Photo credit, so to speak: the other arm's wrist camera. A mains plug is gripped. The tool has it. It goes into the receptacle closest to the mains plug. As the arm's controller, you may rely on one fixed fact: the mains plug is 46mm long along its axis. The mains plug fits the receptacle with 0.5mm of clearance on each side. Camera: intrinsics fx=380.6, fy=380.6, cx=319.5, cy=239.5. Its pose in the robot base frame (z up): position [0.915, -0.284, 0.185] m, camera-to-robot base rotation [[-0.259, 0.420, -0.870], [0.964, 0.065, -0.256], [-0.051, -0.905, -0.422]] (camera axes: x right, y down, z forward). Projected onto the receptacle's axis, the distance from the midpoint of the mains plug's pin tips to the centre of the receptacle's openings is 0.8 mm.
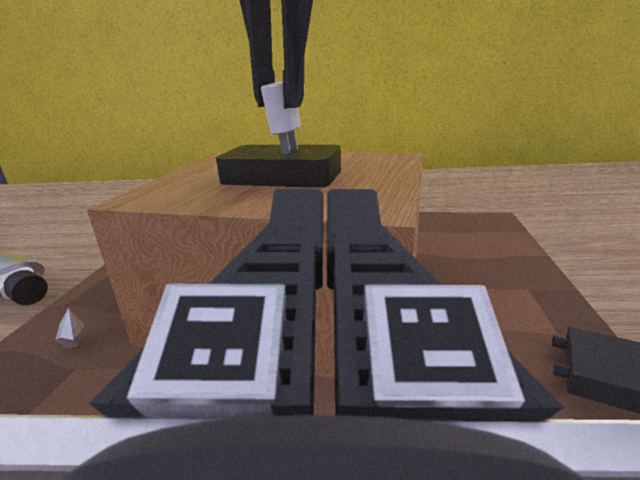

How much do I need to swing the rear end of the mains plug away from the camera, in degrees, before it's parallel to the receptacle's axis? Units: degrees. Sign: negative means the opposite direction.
0
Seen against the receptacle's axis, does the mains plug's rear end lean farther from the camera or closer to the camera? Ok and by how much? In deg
0°
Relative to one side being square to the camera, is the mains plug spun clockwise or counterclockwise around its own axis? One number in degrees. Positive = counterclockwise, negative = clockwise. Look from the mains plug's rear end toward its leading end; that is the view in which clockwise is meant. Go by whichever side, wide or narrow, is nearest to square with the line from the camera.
-26
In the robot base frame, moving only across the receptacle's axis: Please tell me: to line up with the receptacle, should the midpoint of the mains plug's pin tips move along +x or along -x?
-x
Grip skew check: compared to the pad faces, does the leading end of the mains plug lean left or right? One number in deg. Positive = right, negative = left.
+8
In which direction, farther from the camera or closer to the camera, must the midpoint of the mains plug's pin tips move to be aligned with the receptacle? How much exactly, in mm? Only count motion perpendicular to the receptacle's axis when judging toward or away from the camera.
Hard to tell from this view: probably between 6.0 mm farther and 22.0 mm farther. A closer look or another angle would help.
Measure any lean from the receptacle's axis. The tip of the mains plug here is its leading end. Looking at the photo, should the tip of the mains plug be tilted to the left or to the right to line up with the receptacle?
To the left.
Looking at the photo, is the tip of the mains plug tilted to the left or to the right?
To the right.
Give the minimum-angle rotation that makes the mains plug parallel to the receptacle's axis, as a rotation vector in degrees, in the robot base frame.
[-6, -3, 0]
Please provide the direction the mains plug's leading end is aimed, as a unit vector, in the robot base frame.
[-0.04, 0.10, -0.99]
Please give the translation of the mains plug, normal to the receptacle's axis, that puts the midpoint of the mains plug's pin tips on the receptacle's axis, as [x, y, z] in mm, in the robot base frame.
[-9.1, 0.2, 0.0]
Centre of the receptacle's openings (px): [294, 150]
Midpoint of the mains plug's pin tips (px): [290, 151]
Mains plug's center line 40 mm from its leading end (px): [278, 92]
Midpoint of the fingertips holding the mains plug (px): [279, 106]
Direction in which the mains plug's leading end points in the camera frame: [0.16, 0.89, 0.43]
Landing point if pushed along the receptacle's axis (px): [290, 152]
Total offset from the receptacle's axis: 9.1 mm
